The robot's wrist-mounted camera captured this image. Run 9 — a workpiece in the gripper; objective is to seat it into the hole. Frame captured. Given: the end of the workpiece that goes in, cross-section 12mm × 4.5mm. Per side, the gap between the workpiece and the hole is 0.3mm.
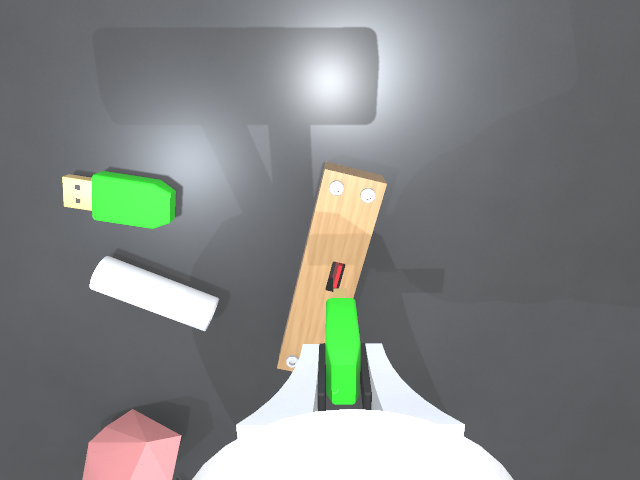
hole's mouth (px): (335, 277)
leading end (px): (340, 303)
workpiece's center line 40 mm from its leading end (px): (343, 382)
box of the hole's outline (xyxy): [325, 261, 345, 292]
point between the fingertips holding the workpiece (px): (342, 354)
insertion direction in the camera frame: [0.02, -0.34, 0.94]
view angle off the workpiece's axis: 29 degrees
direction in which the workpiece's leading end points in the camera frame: [0.02, -0.34, 0.94]
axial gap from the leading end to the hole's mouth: 18.8 mm
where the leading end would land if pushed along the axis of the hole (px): (338, 279)
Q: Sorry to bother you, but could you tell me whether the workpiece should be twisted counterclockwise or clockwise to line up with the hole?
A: Clockwise
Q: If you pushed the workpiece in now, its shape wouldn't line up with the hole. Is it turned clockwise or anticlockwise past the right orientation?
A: It's turned anticlockwise past it.
